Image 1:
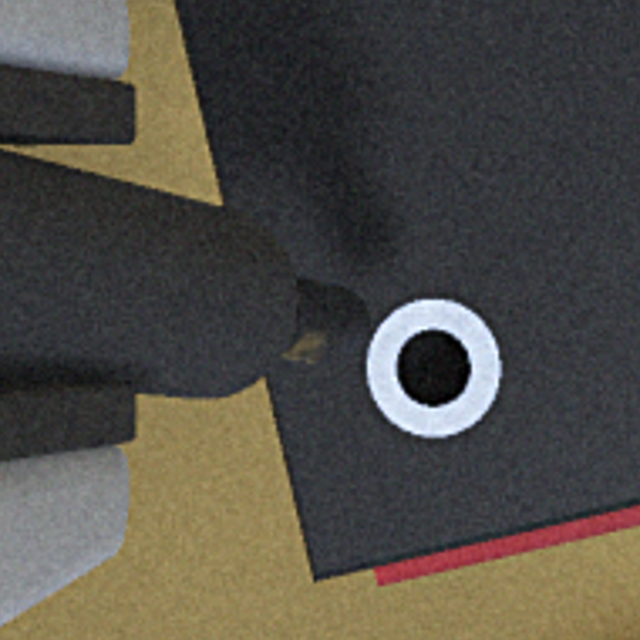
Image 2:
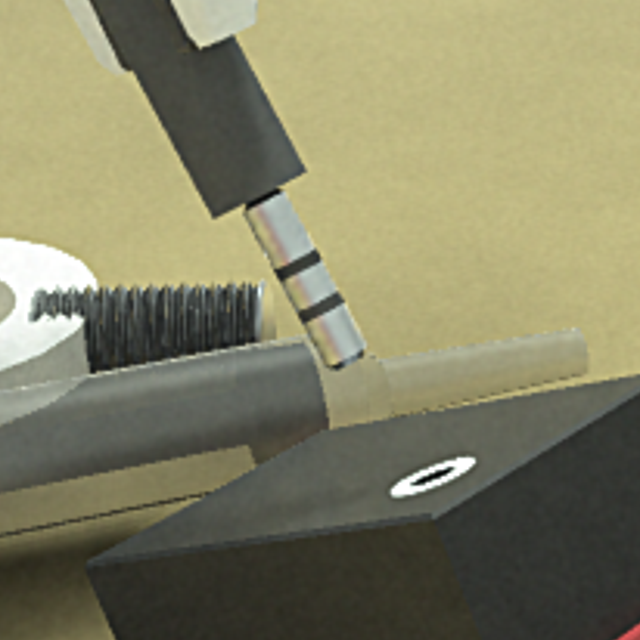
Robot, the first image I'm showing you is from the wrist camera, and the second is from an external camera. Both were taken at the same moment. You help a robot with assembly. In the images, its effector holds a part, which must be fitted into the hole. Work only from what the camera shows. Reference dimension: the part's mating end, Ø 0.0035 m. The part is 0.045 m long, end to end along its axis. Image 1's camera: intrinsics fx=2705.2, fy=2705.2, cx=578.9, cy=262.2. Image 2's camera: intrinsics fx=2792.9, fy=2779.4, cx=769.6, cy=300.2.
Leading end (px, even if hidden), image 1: (338, 325)
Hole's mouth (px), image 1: (433, 367)
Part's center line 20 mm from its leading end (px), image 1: (140, 291)
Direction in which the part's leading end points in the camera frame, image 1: [0.28, 0.09, 0.95]
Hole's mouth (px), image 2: (432, 477)
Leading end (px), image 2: (350, 362)
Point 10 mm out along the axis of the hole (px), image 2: (382, 354)
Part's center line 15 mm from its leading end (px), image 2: (253, 183)
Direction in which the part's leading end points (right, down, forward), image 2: [0.45, 0.88, 0.14]
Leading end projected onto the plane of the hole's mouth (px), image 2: (400, 486)
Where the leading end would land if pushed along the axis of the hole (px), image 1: (401, 319)
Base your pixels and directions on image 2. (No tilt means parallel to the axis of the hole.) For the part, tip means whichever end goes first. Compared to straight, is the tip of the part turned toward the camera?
Yes
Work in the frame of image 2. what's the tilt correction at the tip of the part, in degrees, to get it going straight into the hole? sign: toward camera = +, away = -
-3°
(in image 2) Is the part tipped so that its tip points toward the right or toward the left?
Its tip points toward the right.
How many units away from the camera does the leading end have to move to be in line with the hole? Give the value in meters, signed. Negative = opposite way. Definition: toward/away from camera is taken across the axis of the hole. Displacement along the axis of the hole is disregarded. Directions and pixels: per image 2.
-0.0014
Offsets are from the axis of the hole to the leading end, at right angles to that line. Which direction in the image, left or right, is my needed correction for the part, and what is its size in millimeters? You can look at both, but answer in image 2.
Right, 2.4 mm
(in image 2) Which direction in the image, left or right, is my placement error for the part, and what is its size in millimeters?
Left, 2.4 mm
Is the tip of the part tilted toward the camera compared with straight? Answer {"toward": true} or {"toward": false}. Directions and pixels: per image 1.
{"toward": true}
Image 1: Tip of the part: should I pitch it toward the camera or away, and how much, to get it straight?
Away, 3°
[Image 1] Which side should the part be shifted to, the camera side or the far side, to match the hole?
The camera side, 1.3 mm.
